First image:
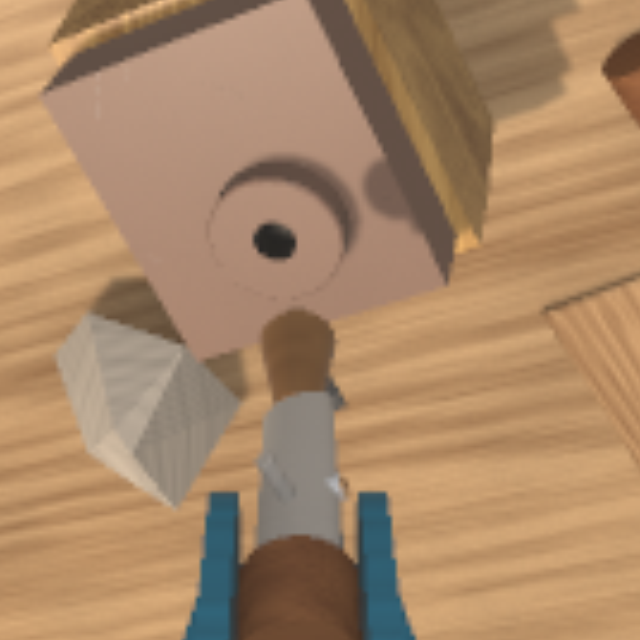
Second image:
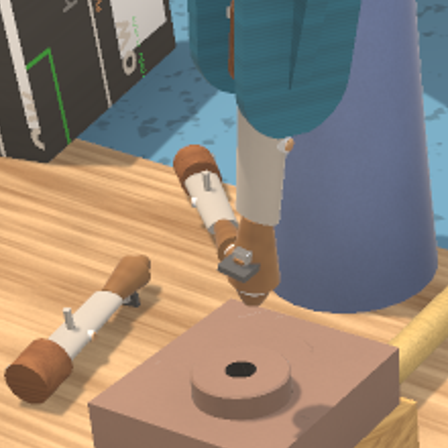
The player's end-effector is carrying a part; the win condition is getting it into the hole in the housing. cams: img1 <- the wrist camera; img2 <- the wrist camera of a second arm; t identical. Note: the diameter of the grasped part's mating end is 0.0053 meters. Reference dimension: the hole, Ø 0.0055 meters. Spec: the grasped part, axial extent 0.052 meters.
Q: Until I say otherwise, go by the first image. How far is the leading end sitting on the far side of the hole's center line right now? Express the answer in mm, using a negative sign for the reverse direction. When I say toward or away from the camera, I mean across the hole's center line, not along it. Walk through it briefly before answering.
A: The first image: leading end at (297, 319), hole at (275, 241)
The second image: leading end at (252, 300), hole at (240, 369)
Let g be the gap along the axis, d the offset away from the first image's camera, and s the offset to the right in the first image
s ≈ 5.7 mm
In the first image it looks 7.2 mm out along the axis: 0.55 g + 0.84 d - 0.02 s = 7.2
In the second image it looks 11.2 mm out along the axis: 0.85 g - 0.09 d - 0.51 s = 11.2
Solving: g = 16.4 mm, d = -2.0 mm
So: -2.0
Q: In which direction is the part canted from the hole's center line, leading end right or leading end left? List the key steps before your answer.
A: Leading end at (297, 319)
30 mm back along its center line: (298, 491)
If it were straight, that would be at (237, 491)
The difference has a component of 56.4 px right
At about 10.38 px/mm, that's 56.4 / 10.38 = 5.4 mm
Its rear end leans asin(5.4 / 30) = 10° that way, so its leading end points left
So: left
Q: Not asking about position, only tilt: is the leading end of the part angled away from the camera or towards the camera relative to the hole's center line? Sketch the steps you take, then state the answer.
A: If it were straight, the part would be seen about 36° from end-on
It's seen about 33° from end-on
Its rear end leans 36 - 33 = 3° towards the camera, so its leading end points away from the camera
So: away
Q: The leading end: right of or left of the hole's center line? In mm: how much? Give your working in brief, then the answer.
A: Leading end at (297, 319), hole at (275, 241)
Gap along the axis ≈ 16.4 mm
Pushed straight in, it lands at (323, 246)
Its miss has a component of 46.5 px right
Scale that way ≈ 8.1 px/mm
Offset = 46.5 / 8.1 = 5.7 mm
So: 5.7 mm right
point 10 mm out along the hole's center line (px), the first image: (257, 284)
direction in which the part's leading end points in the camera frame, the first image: [-0.02, -0.52, 0.85]
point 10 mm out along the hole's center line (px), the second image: (236, 319)
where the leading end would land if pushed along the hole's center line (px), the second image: (258, 385)
